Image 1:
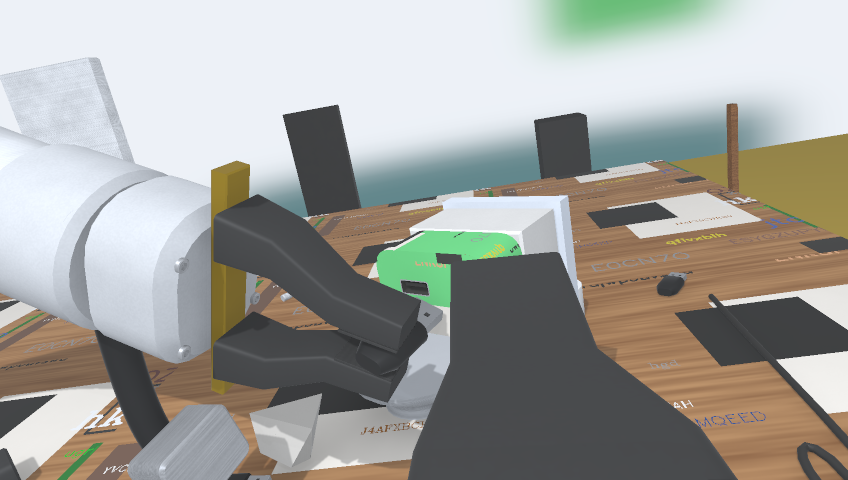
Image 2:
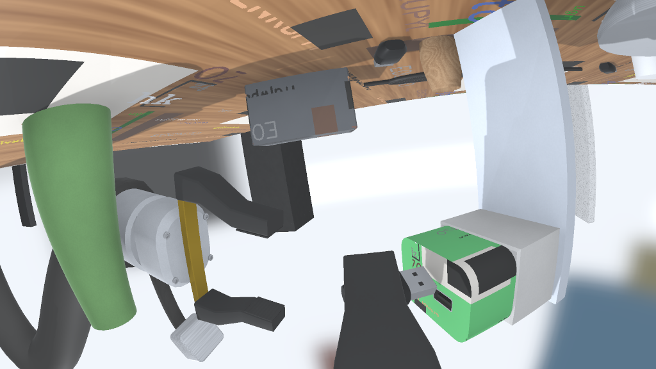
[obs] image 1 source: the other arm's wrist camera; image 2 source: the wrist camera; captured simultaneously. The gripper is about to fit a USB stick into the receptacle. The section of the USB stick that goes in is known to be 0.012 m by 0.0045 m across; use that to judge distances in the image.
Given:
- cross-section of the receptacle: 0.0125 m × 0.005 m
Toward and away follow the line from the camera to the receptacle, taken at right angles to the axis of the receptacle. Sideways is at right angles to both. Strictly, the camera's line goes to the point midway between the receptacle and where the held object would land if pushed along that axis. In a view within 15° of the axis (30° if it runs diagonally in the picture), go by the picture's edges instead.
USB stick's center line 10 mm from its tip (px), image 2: [406, 285]

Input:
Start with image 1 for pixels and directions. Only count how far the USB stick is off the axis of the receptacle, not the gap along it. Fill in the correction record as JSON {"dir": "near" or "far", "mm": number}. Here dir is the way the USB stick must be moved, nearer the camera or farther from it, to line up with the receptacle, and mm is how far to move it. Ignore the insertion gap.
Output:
{"dir": "far", "mm": 2}
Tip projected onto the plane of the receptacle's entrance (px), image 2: [432, 278]
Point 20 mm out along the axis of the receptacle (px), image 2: [396, 316]
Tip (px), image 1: [429, 307]
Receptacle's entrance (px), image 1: [414, 287]
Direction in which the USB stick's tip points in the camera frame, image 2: [0.97, -0.09, 0.21]
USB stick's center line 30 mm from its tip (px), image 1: [376, 355]
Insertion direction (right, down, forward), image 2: [0.96, -0.18, 0.21]
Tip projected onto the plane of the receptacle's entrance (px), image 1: [432, 305]
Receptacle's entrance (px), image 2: [442, 298]

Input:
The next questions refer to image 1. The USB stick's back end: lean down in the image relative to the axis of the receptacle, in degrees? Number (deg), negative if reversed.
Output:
5
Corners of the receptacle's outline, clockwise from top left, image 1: [400, 280], [426, 282], [429, 295], [403, 292]

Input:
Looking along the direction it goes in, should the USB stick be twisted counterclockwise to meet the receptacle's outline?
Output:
Yes.
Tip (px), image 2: [429, 279]

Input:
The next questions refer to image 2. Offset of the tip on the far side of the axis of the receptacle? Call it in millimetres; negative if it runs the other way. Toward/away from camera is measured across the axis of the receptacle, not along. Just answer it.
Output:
2

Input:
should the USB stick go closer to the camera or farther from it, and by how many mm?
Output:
closer to the camera, 2 mm
